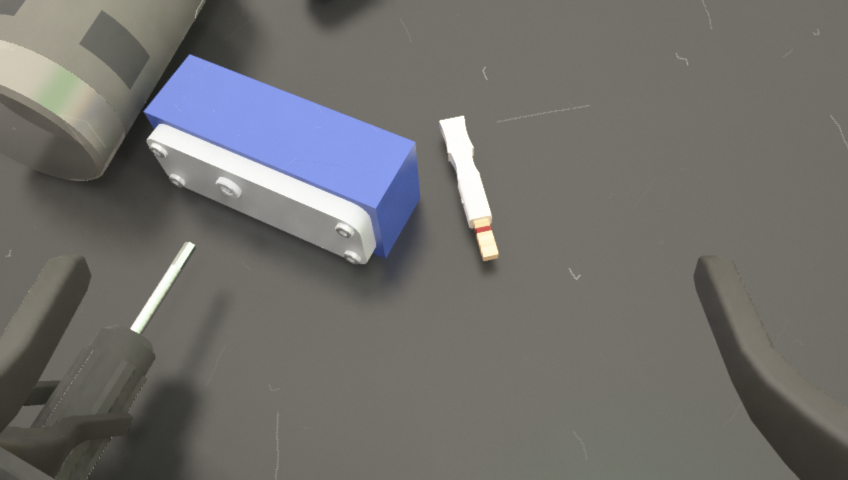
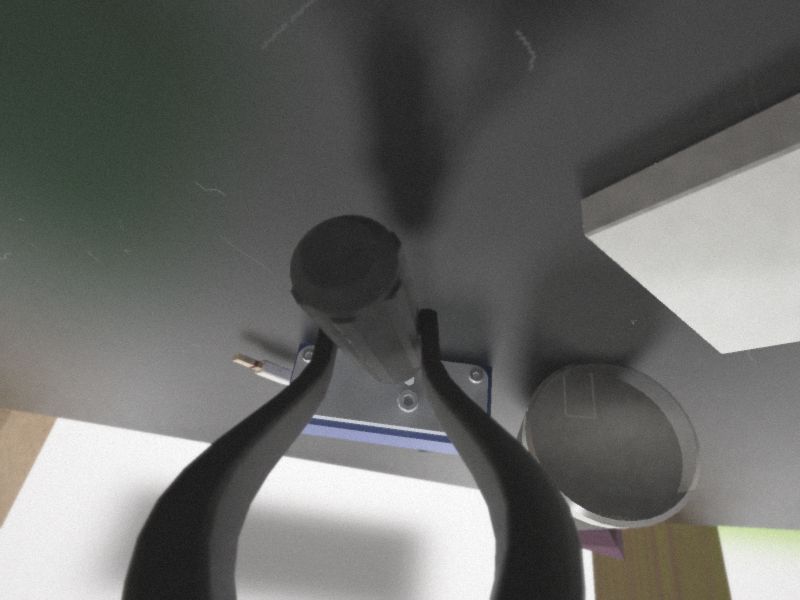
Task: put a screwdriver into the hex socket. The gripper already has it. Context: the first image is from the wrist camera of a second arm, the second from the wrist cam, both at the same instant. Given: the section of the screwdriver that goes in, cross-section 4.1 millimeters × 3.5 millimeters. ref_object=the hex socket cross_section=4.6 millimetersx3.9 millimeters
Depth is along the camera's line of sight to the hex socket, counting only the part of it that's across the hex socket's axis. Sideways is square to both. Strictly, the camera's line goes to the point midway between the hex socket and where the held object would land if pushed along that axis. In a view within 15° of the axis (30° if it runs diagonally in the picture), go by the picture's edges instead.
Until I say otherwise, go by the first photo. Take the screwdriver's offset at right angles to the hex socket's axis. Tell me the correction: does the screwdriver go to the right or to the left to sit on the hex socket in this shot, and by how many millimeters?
To the left, 0.7 millimeters
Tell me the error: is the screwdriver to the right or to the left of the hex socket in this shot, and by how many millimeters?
To the right, 0.7 millimeters
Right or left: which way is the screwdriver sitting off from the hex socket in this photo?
right
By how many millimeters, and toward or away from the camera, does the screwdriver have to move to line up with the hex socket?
1.6 mm toward the camera.
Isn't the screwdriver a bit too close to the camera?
No
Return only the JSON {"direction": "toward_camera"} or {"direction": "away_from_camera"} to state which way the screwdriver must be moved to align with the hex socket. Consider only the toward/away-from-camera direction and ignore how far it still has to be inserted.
{"direction": "toward_camera"}
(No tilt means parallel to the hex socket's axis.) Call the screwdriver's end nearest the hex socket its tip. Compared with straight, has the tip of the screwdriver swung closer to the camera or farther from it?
farther
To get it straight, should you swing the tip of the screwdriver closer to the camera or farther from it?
closer
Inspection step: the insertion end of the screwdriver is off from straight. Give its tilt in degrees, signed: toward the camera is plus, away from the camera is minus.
-8°
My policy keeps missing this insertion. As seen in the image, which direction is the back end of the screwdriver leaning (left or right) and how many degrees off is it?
Right, 2 degrees
